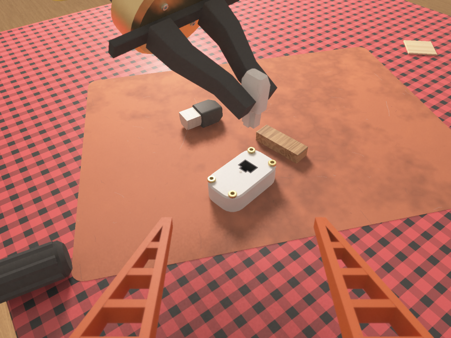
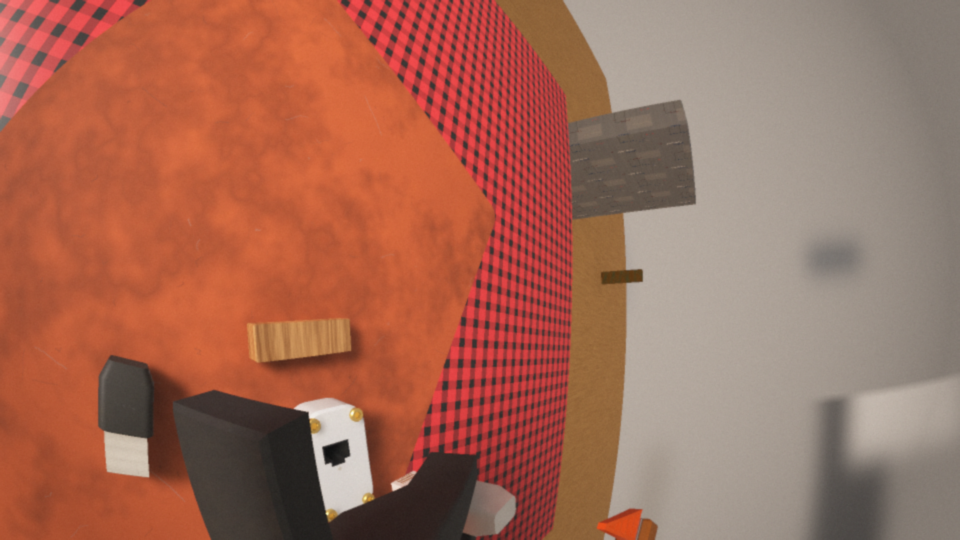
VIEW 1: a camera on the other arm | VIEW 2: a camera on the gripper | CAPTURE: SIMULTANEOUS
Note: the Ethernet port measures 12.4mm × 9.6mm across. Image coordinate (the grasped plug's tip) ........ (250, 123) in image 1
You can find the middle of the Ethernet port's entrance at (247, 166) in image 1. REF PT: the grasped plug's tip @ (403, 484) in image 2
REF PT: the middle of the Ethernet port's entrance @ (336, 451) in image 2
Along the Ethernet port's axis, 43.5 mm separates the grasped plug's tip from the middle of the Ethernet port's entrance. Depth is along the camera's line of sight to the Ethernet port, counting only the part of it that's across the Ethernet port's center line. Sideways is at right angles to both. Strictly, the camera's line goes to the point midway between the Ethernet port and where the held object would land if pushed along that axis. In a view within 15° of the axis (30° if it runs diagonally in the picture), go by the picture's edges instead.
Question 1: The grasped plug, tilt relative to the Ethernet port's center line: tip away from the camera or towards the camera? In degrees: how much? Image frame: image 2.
Towards, 2 deg
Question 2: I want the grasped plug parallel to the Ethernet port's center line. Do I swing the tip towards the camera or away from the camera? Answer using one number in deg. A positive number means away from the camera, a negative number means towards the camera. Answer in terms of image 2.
2
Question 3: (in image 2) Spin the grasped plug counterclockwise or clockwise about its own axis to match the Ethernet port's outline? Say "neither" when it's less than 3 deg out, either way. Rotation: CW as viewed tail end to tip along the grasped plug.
neither
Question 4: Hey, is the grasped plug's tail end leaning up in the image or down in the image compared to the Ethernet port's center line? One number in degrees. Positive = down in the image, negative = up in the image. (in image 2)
-4
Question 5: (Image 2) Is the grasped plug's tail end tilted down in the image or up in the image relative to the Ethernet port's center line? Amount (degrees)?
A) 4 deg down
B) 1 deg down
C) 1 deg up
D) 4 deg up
D
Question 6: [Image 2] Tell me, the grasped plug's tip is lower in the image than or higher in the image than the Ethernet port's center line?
Higher
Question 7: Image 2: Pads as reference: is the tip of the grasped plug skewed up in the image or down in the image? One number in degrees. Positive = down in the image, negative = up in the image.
4
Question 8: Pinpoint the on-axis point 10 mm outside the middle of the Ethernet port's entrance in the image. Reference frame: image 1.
(248, 157)
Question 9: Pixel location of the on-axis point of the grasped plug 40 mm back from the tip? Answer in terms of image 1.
(256, 75)
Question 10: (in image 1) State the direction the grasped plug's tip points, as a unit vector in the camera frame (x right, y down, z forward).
[-0.05, 0.69, 0.72]
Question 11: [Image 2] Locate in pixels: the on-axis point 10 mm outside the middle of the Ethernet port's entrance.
(349, 458)
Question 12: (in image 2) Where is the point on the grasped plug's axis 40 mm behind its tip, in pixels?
(503, 514)
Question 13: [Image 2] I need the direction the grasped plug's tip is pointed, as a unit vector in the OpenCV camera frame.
[-0.86, 0.10, 0.51]
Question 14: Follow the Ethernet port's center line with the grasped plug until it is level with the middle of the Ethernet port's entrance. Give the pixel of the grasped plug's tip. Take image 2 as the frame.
(337, 449)
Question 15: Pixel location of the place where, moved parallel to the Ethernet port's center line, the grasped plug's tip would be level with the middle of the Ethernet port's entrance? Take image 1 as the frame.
(249, 166)
